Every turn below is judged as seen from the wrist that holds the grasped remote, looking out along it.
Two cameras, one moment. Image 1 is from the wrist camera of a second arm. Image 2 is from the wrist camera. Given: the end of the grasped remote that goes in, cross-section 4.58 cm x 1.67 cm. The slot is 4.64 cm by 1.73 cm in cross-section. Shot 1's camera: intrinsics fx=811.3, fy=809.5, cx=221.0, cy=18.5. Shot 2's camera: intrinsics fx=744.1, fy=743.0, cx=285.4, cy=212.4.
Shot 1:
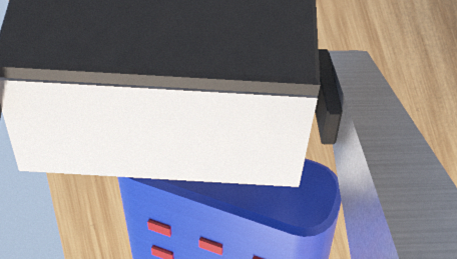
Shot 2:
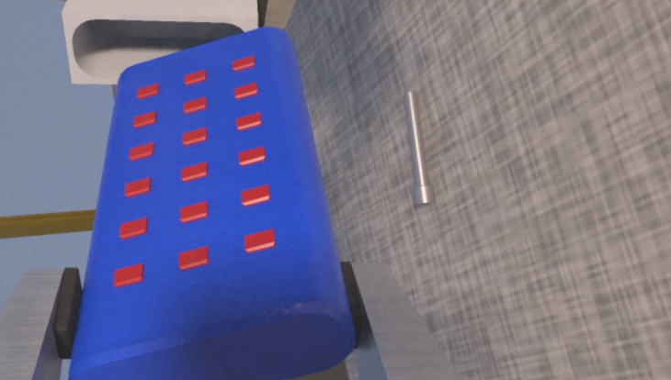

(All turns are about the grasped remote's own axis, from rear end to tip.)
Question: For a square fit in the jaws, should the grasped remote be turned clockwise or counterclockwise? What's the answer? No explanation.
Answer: clockwise

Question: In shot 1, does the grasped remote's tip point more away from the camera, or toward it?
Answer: toward

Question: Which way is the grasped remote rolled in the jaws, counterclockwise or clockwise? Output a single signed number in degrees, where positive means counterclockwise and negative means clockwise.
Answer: +18
